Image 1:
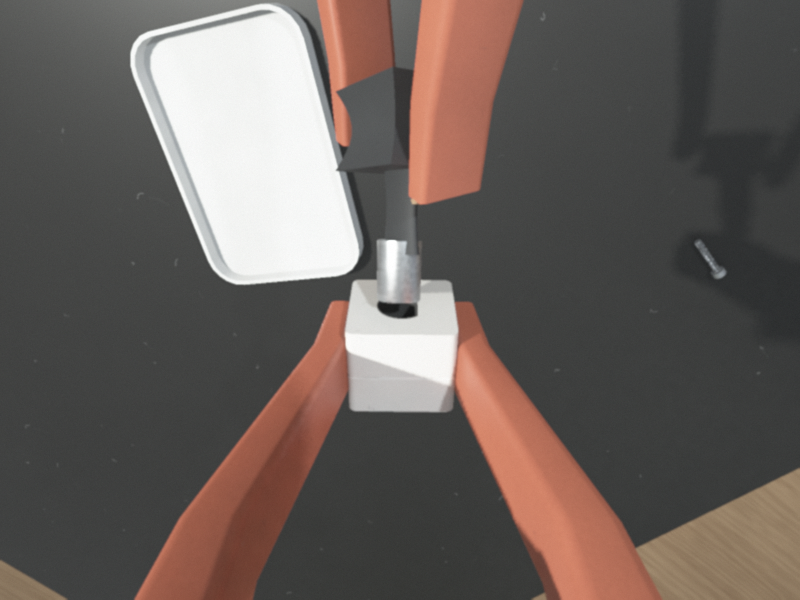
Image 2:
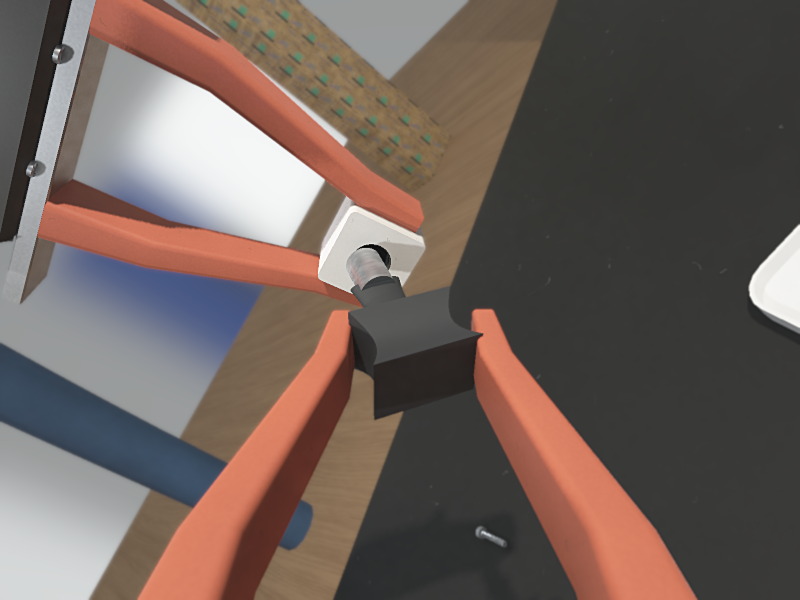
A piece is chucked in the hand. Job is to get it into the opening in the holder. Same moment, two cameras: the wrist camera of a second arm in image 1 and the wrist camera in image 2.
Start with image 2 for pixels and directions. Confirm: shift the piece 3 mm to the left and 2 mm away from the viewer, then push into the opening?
No. That move goes the wrong way. Swing the piece's back end 19 degrees to the left and 12 degrees toward the viewer, pivoting on its leading end. Turn it 30 degrees clockwise, as seen from its back end. Move the piece 3 mm to the right and 2 mm away from the viewer. Then slide it straight in.

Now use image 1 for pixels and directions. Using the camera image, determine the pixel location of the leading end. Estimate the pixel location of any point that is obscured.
(399, 299)

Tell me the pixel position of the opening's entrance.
(401, 305)

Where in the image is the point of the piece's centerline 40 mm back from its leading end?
(403, 130)

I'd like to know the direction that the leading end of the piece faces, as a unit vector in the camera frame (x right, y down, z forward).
[-0.02, 0.99, 0.15]

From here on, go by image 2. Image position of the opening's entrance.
(371, 262)

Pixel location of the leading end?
(362, 261)

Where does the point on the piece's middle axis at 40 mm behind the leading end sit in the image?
(412, 351)

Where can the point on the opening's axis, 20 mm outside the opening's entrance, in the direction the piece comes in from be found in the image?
(372, 294)

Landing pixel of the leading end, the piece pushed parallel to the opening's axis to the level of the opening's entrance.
(362, 256)

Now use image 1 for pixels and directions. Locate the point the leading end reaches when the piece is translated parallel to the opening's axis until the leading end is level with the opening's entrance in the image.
(399, 312)
